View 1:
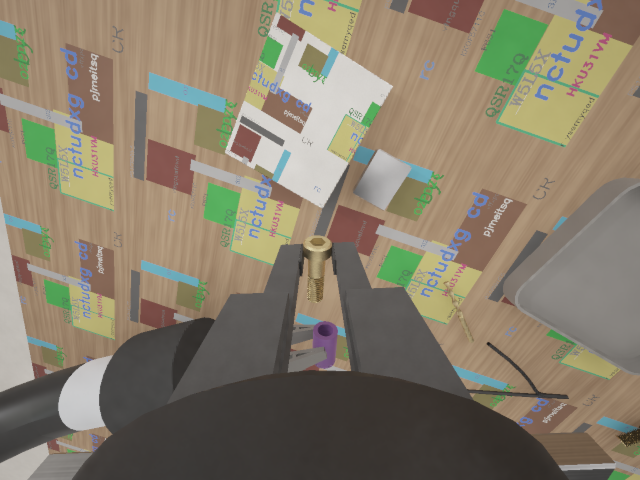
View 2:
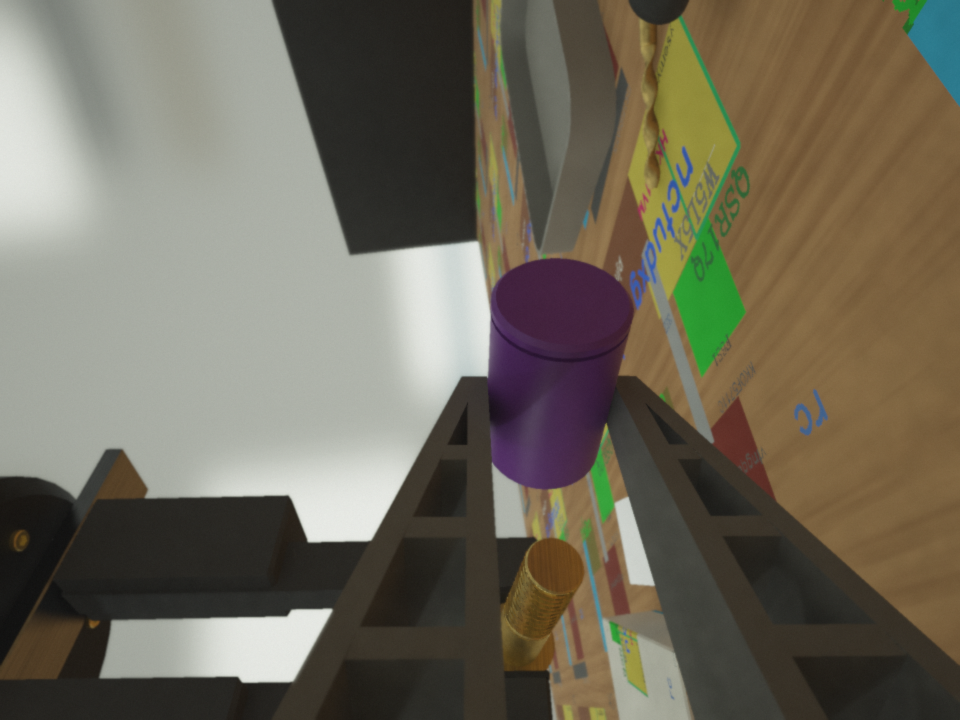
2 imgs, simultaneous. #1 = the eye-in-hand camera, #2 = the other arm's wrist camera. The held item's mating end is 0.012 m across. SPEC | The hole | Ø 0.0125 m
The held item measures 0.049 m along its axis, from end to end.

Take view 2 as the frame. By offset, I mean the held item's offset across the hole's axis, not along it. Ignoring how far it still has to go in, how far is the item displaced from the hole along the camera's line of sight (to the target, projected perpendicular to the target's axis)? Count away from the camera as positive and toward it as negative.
-7.6 mm

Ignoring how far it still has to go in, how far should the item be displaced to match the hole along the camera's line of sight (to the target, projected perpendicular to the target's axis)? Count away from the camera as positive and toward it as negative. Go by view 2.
+7.6 mm

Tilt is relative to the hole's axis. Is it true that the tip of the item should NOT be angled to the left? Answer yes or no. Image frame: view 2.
no

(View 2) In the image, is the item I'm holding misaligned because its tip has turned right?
Yes

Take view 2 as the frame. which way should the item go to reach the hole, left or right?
left

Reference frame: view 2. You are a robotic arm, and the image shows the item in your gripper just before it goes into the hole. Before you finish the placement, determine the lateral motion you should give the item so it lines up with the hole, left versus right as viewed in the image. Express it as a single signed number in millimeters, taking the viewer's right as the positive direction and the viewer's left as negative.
-6.4 mm
